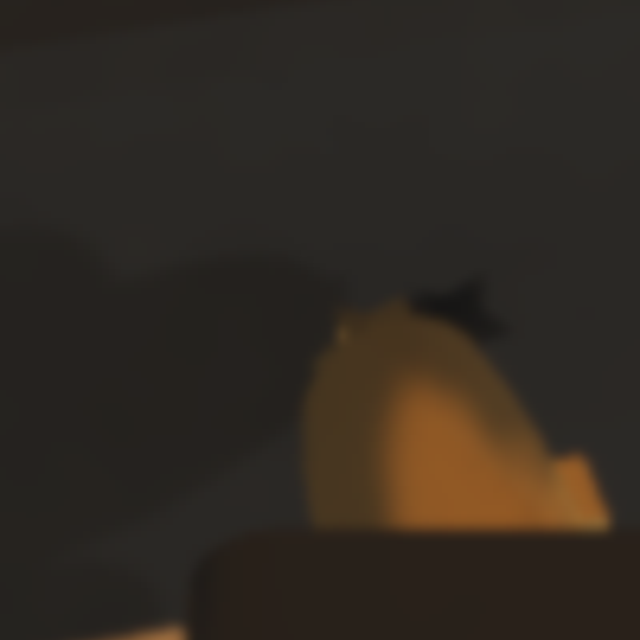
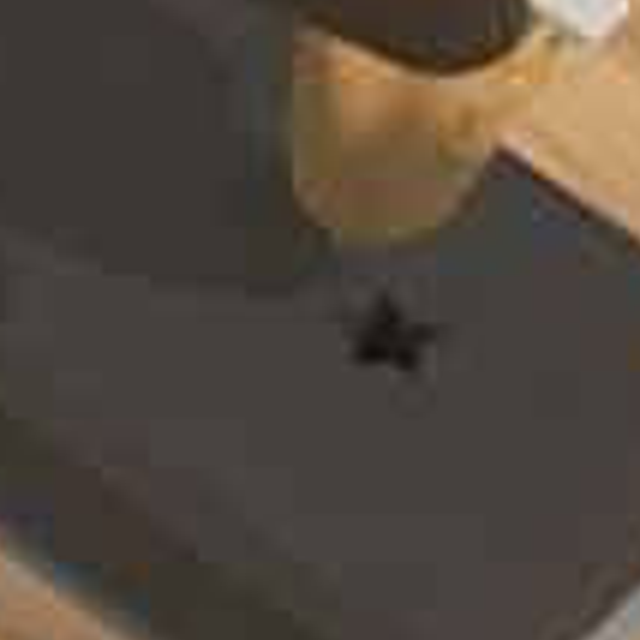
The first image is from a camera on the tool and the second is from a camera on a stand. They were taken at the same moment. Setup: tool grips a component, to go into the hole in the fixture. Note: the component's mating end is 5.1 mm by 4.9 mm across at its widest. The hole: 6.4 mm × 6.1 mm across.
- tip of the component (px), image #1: [369, 337]
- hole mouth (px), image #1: [446, 326]
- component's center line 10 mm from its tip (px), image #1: [426, 487]
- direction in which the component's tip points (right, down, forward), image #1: [-0.27, -0.54, 0.80]
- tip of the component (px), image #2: [362, 229]
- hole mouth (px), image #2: [386, 335]
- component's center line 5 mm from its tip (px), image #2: [381, 166]
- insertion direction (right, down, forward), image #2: [-0.17, 0.63, 0.76]
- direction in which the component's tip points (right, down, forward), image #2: [-0.15, 0.58, 0.80]
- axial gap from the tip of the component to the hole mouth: 0.29 cm
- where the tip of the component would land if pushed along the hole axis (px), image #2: [350, 266]
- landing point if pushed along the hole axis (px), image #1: [355, 299]

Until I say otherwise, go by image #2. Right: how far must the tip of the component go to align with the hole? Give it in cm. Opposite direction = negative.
0.28

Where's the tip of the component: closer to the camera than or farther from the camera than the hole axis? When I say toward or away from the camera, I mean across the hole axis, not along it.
farther

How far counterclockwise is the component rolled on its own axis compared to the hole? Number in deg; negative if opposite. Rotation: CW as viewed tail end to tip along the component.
0
